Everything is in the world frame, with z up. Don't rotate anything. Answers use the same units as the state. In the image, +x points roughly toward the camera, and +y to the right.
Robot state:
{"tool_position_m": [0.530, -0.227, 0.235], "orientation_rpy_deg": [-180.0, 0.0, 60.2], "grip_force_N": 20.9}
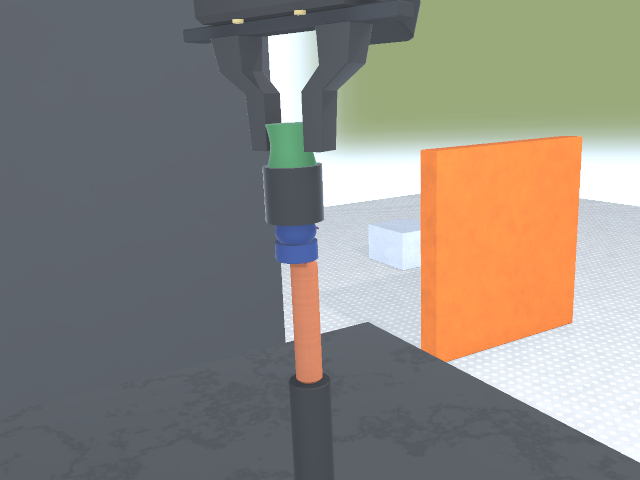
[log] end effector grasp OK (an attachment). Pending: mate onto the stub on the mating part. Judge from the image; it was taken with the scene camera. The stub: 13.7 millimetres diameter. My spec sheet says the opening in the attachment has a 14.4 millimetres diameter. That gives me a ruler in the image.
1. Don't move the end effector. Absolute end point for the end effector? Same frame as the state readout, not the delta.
[0.530, -0.227, 0.235]
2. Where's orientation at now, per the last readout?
[-180.0, 0.0, 60.2]
